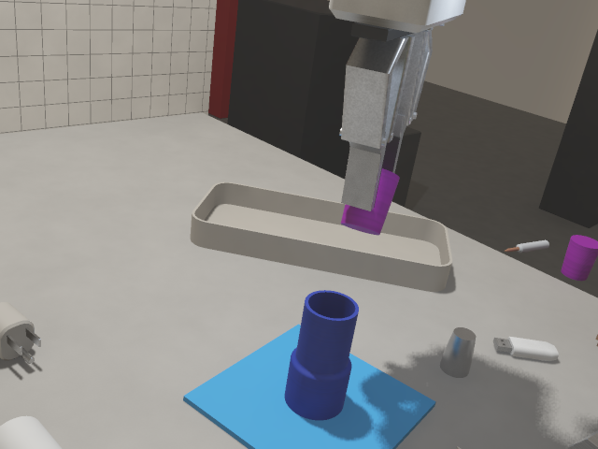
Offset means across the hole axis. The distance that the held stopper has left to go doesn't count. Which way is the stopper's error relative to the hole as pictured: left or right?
Right

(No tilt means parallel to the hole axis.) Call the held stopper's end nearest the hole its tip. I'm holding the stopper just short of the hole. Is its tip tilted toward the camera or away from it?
Toward the camera.

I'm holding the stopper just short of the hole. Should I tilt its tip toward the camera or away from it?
Away from the camera.

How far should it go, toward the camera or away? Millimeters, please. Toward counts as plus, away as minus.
+36.0 mm

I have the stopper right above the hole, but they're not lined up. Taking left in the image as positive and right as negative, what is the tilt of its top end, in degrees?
-6°
